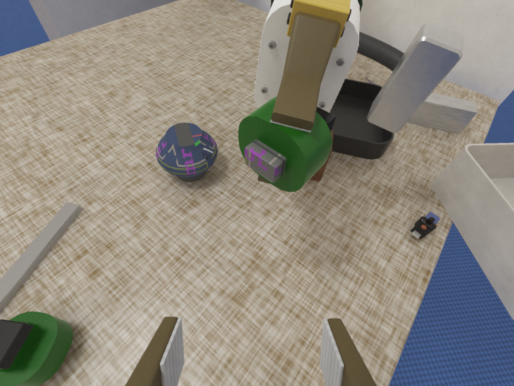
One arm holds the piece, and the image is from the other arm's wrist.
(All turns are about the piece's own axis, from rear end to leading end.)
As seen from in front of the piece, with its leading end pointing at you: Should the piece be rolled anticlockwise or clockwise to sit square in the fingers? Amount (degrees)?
Clockwise, 7°
